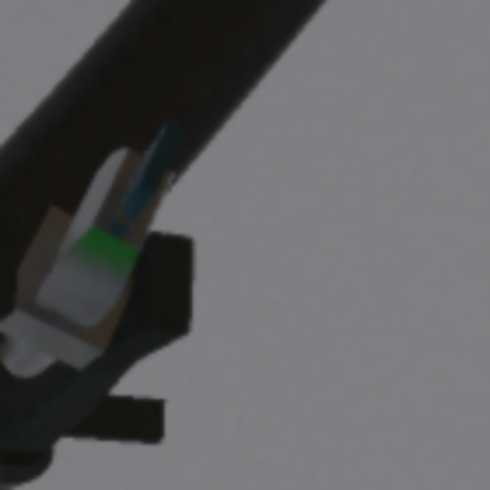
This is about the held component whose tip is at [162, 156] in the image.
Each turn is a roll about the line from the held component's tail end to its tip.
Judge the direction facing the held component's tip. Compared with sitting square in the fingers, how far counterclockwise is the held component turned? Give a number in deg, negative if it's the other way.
-22.2
